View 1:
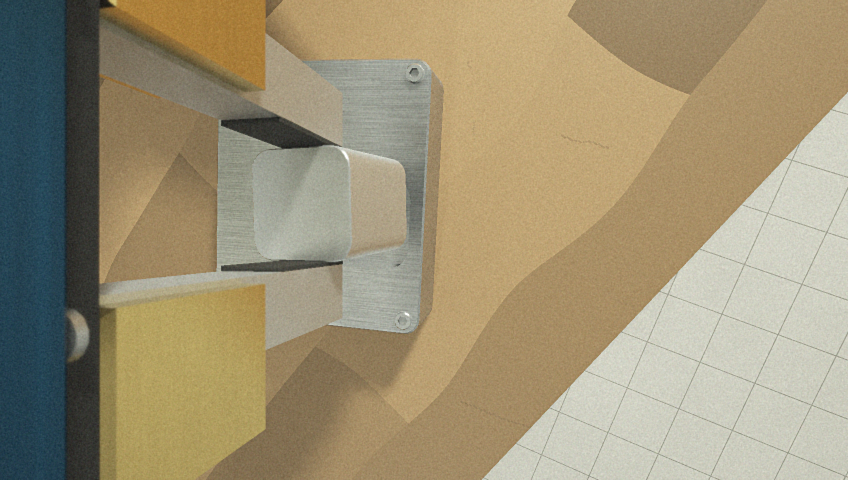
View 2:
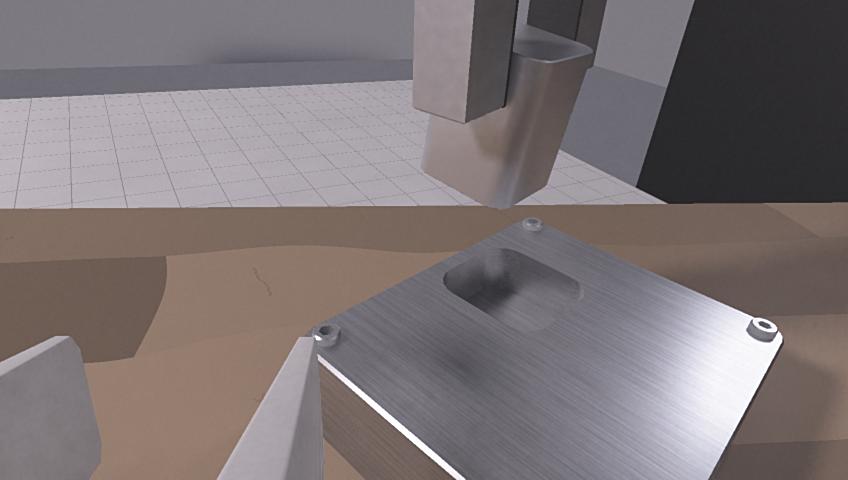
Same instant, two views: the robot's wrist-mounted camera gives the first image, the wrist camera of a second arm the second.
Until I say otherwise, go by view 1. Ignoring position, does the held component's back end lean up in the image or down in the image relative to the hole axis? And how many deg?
up, 1°
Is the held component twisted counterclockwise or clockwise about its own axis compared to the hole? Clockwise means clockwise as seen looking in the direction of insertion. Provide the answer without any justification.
counterclockwise
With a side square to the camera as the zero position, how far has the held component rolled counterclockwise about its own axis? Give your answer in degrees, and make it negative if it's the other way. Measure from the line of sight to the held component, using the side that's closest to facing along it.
1
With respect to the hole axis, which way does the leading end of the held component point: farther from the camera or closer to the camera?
closer
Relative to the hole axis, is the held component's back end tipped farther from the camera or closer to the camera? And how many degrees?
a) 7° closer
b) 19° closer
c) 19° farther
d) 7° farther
d
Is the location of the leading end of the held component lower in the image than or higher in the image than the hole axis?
higher
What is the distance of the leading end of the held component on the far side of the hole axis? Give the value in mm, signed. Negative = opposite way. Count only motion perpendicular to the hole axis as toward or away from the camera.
-11.2
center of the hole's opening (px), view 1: (365, 222)
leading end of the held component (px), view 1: (365, 205)
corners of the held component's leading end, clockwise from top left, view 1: (324, 162), (405, 158), (407, 250), (327, 248)
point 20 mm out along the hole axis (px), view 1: (344, 225)
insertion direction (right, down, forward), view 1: [0.22, -0.08, 0.97]
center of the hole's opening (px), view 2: (513, 284)
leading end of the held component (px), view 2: (484, 174)
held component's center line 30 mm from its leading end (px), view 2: (516, 53)
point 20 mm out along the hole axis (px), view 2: (526, 220)
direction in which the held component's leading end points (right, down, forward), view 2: [-0.17, 0.81, 0.57]
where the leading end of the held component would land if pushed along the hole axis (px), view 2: (468, 277)
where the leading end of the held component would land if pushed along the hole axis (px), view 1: (394, 204)
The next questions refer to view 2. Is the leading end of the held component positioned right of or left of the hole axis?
left
